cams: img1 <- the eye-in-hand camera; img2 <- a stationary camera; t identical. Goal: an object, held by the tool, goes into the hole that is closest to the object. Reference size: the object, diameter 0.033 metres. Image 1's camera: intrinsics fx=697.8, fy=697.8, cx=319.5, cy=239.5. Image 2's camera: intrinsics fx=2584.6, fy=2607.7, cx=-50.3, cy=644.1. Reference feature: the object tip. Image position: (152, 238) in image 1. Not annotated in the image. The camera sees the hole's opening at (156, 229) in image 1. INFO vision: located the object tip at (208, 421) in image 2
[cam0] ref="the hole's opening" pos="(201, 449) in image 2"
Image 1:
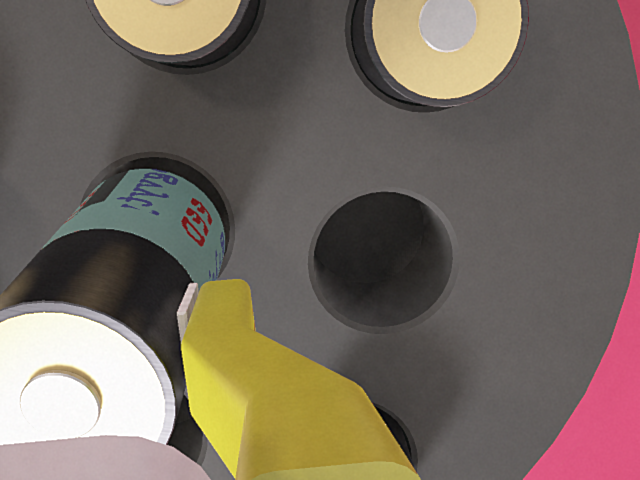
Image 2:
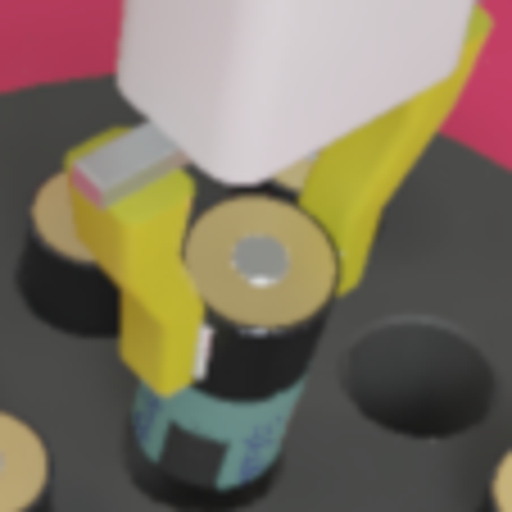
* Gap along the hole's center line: 9 mm
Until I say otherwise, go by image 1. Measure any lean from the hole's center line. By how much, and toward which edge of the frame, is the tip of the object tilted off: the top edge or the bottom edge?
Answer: 10° toward the top edge
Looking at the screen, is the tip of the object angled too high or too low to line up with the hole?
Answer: Too high
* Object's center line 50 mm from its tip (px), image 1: (85, 360)
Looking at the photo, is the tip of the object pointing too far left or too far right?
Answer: It's pointing too far right.
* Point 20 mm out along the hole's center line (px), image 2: (210, 389)
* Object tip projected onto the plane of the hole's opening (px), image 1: (159, 229)
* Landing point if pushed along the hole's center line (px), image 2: (204, 448)
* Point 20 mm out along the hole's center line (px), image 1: (139, 250)
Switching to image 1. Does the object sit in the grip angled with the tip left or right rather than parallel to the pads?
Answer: Right
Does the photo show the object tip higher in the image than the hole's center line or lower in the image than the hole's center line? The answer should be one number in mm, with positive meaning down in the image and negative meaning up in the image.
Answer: 0
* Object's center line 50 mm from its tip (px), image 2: (250, 292)
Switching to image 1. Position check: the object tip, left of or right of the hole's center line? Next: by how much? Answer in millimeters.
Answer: Right, 1 mm
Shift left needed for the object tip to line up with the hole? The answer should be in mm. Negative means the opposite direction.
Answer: +1
